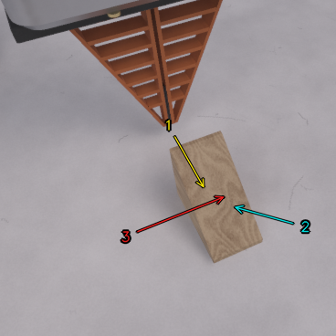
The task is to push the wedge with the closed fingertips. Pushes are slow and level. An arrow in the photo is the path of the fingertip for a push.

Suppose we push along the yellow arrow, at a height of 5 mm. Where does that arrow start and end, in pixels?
From [174, 136] to [203, 186]

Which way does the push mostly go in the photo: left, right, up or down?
down

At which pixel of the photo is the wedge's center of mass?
[211, 193]

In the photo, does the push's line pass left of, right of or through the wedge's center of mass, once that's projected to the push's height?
Through it

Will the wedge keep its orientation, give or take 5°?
Yes
